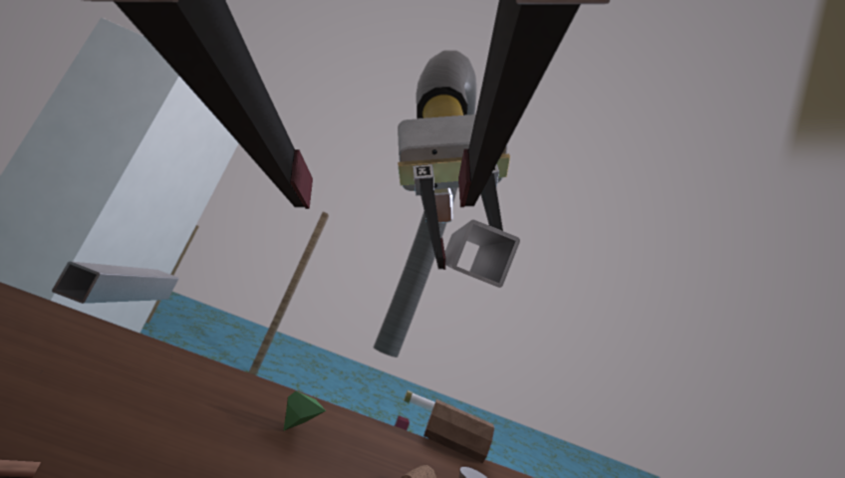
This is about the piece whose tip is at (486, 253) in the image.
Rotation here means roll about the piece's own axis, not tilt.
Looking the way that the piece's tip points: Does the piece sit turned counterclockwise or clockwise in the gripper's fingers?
counterclockwise
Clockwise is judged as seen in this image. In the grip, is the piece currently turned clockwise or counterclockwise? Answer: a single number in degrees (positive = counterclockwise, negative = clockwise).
-27
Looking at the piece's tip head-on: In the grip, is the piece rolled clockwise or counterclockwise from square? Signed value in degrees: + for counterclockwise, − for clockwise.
-27
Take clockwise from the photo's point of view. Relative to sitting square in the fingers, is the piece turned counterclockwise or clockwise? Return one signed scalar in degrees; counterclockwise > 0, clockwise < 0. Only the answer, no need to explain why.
-27
